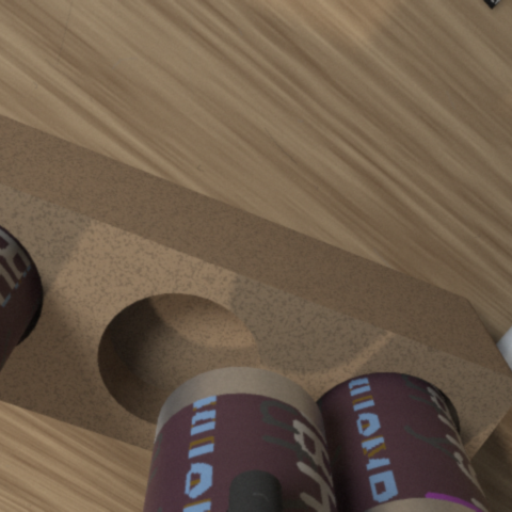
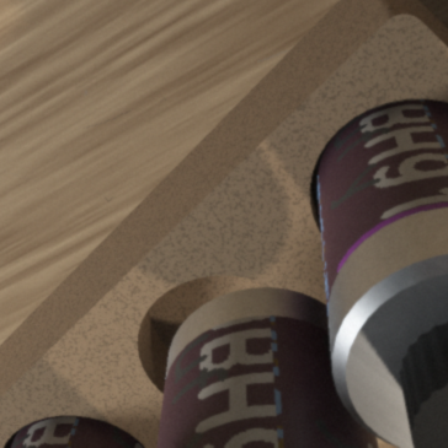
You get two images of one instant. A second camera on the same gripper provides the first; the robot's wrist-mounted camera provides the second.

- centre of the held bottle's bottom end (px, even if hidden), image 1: [240, 426]
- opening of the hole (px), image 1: [178, 364]
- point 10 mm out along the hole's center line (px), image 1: [174, 386]
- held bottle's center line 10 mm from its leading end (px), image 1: [240, 456]
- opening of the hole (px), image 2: [226, 350]
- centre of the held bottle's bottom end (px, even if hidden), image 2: [263, 359]
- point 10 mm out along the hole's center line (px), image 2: [223, 377]
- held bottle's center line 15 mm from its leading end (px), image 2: [265, 409]
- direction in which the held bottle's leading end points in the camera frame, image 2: [-0.03, -0.43, 0.90]
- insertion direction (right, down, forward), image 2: [0.03, -0.43, 0.90]
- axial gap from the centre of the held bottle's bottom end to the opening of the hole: 20.6 mm
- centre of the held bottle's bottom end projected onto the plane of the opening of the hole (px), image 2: [265, 302]
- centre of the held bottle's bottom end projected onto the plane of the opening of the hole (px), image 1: [241, 377]

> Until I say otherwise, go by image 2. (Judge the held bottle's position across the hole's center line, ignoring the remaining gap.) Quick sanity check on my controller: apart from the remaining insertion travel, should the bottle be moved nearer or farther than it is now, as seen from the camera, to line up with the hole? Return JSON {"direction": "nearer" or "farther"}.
{"direction": "farther"}

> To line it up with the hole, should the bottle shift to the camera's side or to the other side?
the other side

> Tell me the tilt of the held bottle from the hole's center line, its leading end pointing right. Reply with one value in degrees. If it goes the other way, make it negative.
-3

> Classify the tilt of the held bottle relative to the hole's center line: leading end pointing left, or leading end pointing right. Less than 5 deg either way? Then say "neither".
neither

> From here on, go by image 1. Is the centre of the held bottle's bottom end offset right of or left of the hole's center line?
right

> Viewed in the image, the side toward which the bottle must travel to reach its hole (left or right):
Left
